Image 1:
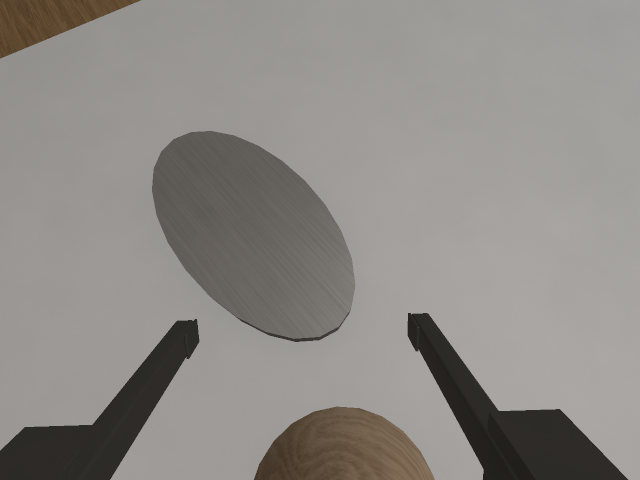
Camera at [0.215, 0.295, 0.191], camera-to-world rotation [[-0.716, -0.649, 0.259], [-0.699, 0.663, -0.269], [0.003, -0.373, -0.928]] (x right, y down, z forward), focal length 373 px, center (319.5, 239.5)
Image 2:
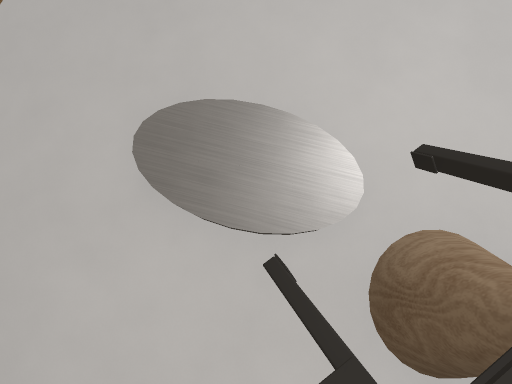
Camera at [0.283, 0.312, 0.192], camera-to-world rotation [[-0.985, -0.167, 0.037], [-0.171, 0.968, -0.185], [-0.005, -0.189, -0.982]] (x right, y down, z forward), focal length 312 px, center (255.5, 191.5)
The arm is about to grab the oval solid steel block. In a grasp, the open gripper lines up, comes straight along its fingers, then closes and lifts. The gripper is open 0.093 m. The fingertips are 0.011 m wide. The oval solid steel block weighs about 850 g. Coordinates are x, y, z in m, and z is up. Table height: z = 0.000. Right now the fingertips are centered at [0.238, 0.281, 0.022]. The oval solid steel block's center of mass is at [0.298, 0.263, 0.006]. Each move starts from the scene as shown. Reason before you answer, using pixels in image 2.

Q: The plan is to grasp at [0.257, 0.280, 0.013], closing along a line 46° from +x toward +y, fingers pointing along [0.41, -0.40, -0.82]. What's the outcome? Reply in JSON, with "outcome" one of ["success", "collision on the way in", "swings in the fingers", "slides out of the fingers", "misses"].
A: Open fingertips: [246, 252] and [372, 157]
Their height above the table: 0.013 m
Way in: clear.
The fingers overlap it by 0.003 m from their tips.
They meet a corner or a slope.
That's too steep for friction to hold.
Answer: {"outcome": "slides out of the fingers"}

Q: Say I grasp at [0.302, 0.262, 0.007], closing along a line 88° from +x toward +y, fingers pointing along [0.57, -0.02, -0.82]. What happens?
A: Open fingertips: [224, 238] and [257, 95]
Their height above the table: 0.007 m
Way in: clear.
The fingers overlap it by 0.010 m from their tips.
Width at the pads: 0.077 m
Once gripped, the pads press on it head-on.
Weight: about 850 g
Center of mass: [246, 166]
The pads can hold that.
Answer: It's held firmly, and lifts cleanly.

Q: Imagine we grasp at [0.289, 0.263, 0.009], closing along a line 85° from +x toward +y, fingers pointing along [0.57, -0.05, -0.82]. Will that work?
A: Open fingertips: [239, 243] and [279, 99]
Their height above the table: 0.009 m
Way in: clear.
The fingers overlap it by 0.008 m from their tips.
Width at the pads: 0.077 m
Once gripped, the pads press on it about 5° from head-on.
Weight: about 850 g
Center of mass: [246, 166]
The pads can hold that.
Answer: Yes.

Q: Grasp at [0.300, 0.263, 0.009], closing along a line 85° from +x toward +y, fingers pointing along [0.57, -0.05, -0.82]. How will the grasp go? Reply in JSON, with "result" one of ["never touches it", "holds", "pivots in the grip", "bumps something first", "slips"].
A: Open fingertips: [221, 240] and [263, 97]
Their height above the table: 0.009 m
Way in: clear.
The fingers overlap it by 0.009 m from their tips.
Width at the pads: 0.077 m
Once gripped, the pads press on it head-on.
Weight: about 850 g
Center of mass: [246, 166]
The pads can hold that.
Answer: {"result": "holds"}
